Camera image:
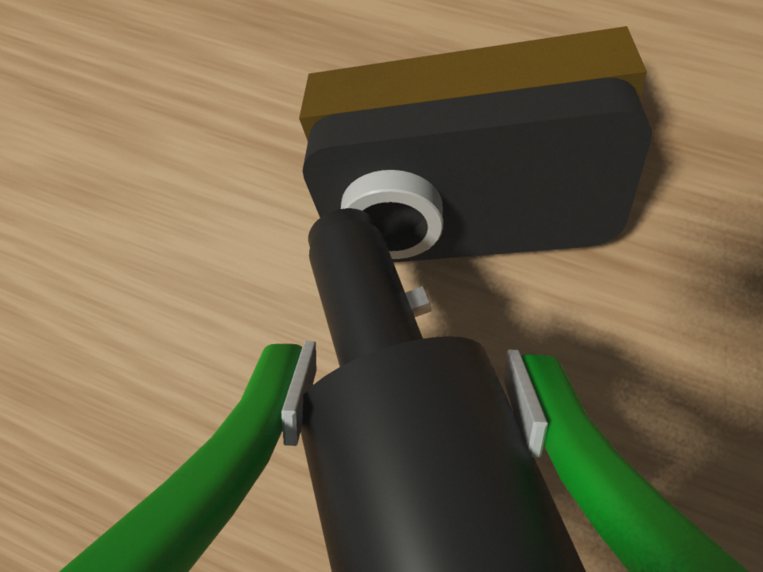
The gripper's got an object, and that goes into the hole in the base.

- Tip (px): (340, 230)
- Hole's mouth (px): (390, 228)
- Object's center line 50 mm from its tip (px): (411, 442)
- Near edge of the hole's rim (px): (394, 202)
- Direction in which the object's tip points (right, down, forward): [-0.29, -0.81, 0.51]
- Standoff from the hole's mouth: 5.0 mm
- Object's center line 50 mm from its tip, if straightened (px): (315, 451)
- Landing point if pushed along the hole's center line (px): (342, 214)
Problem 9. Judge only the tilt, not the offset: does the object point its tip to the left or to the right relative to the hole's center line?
Left
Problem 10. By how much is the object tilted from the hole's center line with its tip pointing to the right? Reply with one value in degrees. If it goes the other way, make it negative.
-20
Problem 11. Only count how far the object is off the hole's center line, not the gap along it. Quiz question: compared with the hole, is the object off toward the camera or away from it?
Toward it
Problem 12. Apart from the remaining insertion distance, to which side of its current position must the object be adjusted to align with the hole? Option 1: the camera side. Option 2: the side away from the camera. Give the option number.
2
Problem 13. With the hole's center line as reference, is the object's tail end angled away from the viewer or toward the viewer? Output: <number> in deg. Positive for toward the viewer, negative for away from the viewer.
-1
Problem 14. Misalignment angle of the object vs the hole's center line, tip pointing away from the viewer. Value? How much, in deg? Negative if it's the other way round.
-1
